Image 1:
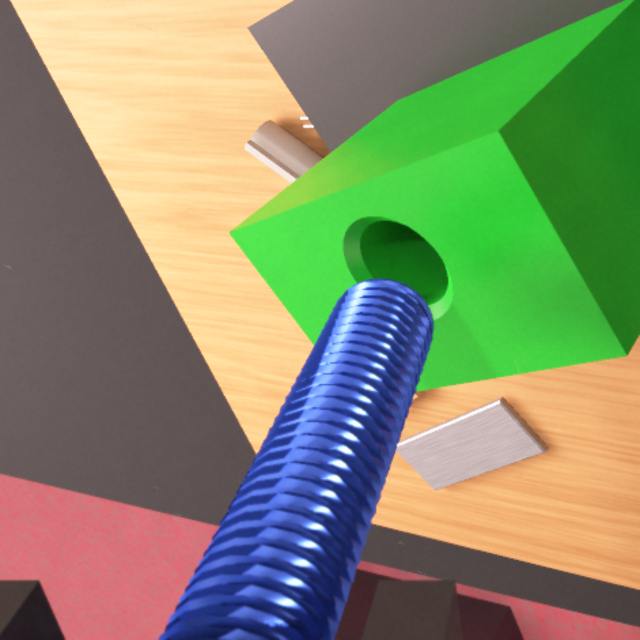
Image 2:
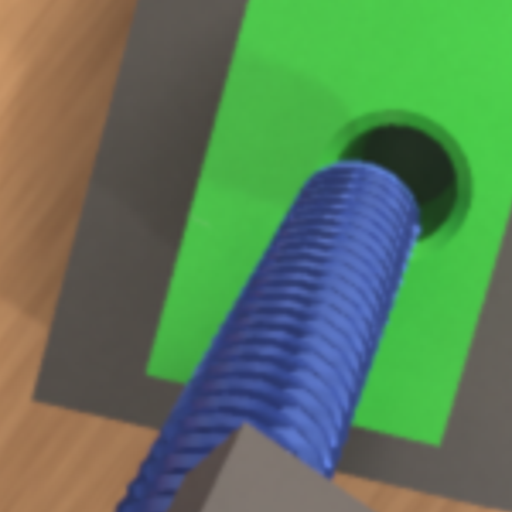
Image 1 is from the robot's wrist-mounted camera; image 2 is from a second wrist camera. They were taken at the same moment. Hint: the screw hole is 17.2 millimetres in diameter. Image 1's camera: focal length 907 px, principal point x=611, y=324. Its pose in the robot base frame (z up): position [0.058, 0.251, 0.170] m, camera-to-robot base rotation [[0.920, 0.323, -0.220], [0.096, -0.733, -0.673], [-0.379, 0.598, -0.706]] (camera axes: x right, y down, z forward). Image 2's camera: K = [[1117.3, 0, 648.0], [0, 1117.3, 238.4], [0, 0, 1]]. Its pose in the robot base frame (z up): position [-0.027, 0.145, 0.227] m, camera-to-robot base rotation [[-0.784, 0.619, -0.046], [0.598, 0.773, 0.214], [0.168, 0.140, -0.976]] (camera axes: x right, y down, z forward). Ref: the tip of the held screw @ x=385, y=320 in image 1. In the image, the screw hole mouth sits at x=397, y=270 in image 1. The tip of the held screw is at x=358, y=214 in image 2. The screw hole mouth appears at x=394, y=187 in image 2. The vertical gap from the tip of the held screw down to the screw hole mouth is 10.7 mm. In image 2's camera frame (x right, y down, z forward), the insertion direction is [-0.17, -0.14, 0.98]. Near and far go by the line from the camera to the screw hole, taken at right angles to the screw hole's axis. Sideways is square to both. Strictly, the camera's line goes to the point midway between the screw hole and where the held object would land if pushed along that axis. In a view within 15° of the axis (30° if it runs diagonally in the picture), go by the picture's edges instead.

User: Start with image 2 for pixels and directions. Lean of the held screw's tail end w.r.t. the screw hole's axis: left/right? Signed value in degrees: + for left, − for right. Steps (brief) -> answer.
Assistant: Tip at x=358, y=214
30 mm back along its center line: x=294, y=354
If it were straight, that would be at x=333, y=249
The difference has a component of 46.9 px left
At about 10.07 px/mm, that's 46.9 / 10.07 = 4.7 mm
Its tail end leans asin(4.7 / 30) = 9° that way, so its tip points right
=> 9

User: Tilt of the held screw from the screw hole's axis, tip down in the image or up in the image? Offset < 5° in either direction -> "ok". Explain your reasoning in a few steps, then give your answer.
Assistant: Tip at x=358, y=214
30 mm back along its center line: x=294, y=354
If it were straight, that would be at x=333, y=249
The difference has a component of 108.8 px down in the image
At about 9.55 px/mm, that's 108.8 / 9.55 = 11.4 mm
Its tail end leans asin(11.4 / 30) = 22° that way, so its tip points up in the image
=> Up

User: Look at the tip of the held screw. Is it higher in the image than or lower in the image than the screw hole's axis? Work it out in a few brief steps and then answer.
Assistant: Tip at x=358, y=214, screw hole at x=394, y=187
Gap along the axis ≈ 10.7 mm
Pushed straight in, it lands at x=365, y=204
Its miss has a component of 17.3 px down in the image
Scale that way ≈ 7.27 px/mm
Offset = 17.3 / 7.27 = 2.4 mm
=> Lower
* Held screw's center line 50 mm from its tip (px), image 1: x=289, y=547
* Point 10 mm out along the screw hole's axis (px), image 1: x=363, y=305
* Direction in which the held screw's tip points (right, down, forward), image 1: [0.00, -0.51, 0.86]
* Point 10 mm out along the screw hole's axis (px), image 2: x=390, y=194
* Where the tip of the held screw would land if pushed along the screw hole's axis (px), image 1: x=421, y=281
